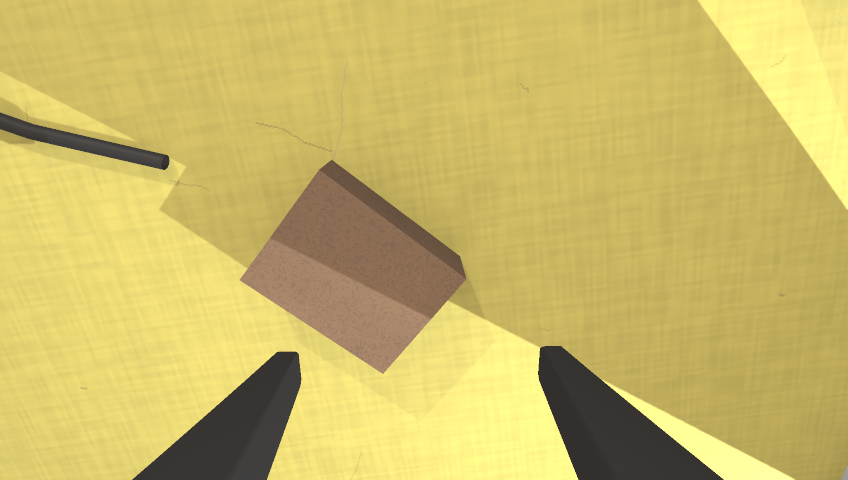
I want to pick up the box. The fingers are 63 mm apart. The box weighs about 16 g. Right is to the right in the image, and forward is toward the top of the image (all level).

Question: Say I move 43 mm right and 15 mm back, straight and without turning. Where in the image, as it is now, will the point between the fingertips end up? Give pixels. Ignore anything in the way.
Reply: (575, 408)

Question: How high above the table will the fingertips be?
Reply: 62 mm

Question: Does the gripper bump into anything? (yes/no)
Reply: no

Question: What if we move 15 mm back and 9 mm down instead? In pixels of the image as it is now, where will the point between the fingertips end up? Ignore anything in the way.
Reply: (419, 392)

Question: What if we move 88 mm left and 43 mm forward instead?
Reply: (39, 205)
